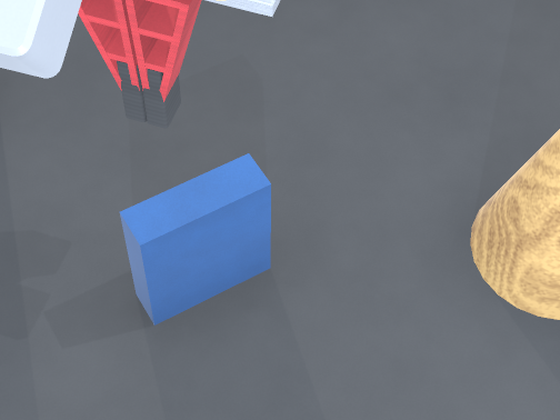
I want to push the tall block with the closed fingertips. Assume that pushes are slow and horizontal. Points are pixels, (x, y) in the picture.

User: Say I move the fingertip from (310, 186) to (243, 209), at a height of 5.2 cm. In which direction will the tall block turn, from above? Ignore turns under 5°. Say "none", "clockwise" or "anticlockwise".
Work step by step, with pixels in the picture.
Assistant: In the picture, it goes mostly left.
The center of mass is at (200, 242). Projected to the push's height, it's at (198, 220).
The push's line passes through the center of mass.
Pushing left, through the center of mass, slides it with almost no turn.
Answer: none
